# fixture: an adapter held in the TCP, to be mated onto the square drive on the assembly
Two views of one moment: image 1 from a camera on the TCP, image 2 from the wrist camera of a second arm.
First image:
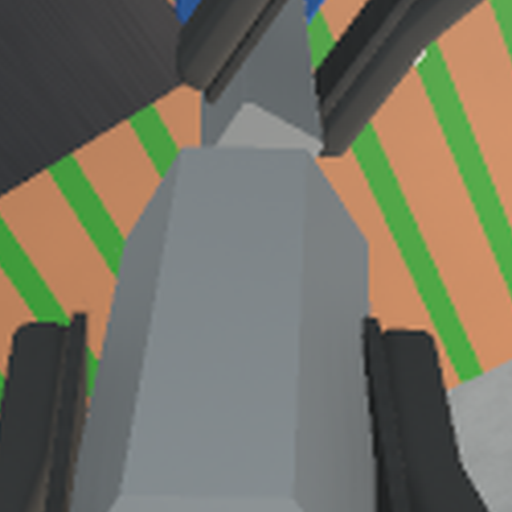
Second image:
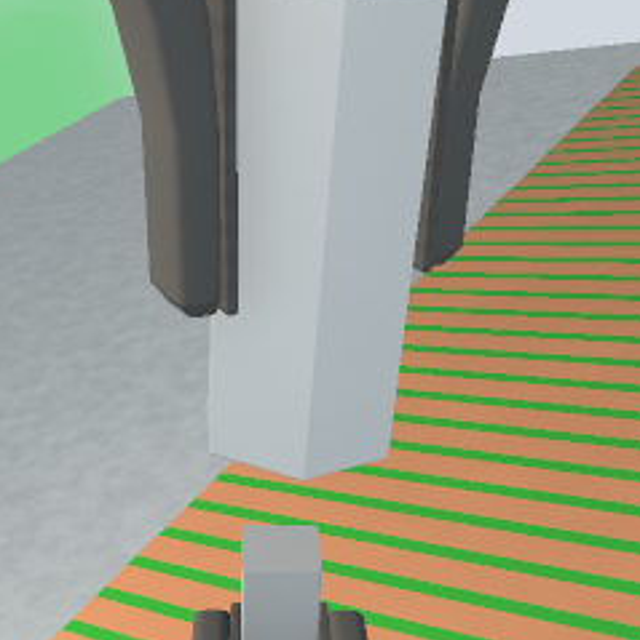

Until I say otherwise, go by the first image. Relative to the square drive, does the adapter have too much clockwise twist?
No.
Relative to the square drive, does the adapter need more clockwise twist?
Yes.
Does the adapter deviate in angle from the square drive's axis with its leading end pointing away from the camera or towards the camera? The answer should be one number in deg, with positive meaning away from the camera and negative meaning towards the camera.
-1
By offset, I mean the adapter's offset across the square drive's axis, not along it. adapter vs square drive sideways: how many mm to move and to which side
1.8 mm, right
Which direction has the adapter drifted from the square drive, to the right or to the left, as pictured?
It has drifted to the left.
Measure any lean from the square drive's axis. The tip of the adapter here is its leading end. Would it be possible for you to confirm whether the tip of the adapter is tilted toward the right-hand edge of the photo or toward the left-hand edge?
It is tilted toward the right-hand edge.
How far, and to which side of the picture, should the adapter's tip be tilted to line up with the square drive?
4° to the left
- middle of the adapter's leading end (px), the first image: (246, 238)
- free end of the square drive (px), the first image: (261, 158)
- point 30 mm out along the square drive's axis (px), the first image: (270, 325)
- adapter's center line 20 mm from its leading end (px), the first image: (234, 368)
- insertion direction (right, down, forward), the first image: [-0.02, -0.44, 0.90]
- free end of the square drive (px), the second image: (280, 547)
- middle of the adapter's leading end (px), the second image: (294, 433)
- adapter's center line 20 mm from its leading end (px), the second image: (308, 264)
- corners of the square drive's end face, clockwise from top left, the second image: (241, 525), (318, 525), (322, 572), (240, 571)
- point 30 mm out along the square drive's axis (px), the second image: (285, 318)
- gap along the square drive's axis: 15.2 mm
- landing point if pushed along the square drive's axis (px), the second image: (291, 542)
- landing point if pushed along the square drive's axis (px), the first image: (243, 161)
